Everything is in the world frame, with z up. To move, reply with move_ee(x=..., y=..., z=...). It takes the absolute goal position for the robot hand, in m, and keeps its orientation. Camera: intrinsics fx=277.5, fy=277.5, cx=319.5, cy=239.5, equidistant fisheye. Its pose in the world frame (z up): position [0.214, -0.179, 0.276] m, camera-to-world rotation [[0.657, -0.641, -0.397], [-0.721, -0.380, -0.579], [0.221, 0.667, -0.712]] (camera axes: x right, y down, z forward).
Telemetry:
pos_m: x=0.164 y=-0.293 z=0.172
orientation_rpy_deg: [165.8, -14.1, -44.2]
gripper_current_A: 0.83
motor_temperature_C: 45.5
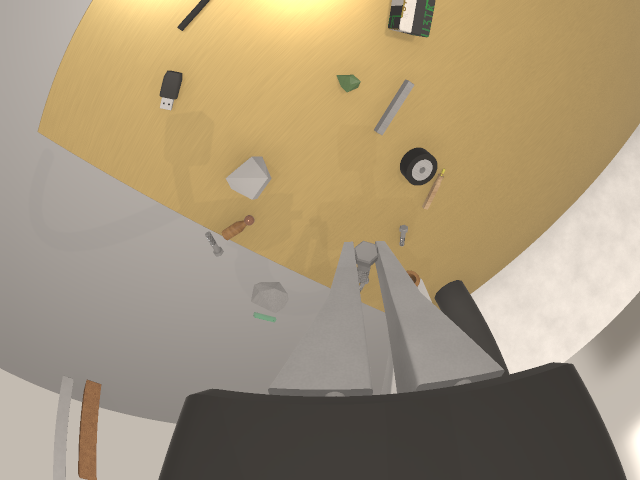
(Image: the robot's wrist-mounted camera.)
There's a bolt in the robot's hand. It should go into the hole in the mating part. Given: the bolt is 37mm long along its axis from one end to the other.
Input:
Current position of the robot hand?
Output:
x=0.164 y=-0.293 z=0.172
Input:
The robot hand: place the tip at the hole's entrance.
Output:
move_ee(x=0.185, y=-0.318, z=0.180)
